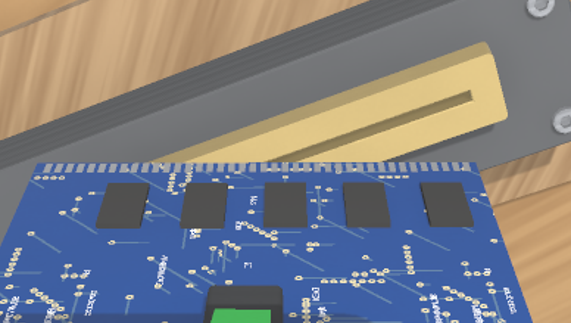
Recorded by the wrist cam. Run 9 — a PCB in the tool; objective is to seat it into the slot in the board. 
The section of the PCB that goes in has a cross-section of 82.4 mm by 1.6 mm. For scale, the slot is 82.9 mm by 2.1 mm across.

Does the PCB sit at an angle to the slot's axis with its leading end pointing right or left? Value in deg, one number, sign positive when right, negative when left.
-1.4
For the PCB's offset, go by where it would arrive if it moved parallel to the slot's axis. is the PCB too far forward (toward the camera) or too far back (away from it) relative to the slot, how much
too far forward, 4.8 mm
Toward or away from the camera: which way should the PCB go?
Away from the camera
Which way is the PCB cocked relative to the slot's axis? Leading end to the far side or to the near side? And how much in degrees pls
2.0° to the near side
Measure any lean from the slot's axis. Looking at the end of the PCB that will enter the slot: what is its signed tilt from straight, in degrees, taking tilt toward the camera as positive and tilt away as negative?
2.0°
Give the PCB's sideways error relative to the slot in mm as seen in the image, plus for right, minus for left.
-2.6 mm
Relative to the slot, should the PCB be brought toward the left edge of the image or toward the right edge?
It should be brought toward the right edge.
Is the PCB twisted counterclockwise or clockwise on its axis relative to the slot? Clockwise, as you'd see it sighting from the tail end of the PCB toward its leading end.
clockwise
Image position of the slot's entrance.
[271, 165]
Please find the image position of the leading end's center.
[257, 165]
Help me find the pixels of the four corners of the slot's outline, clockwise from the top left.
[91, 223], [462, 93], [465, 103], [96, 231]
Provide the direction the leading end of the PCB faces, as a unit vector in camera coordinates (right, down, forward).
[-0.02, -0.62, 0.78]
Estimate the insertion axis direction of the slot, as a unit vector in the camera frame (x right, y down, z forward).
[0.00, -0.60, 0.80]
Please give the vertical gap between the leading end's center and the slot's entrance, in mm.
11.1
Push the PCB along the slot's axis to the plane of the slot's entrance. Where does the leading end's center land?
[259, 142]
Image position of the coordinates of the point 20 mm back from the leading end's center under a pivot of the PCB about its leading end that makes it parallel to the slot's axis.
[252, 215]
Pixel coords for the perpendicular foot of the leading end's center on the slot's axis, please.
[269, 190]
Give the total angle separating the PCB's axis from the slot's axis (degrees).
2.5
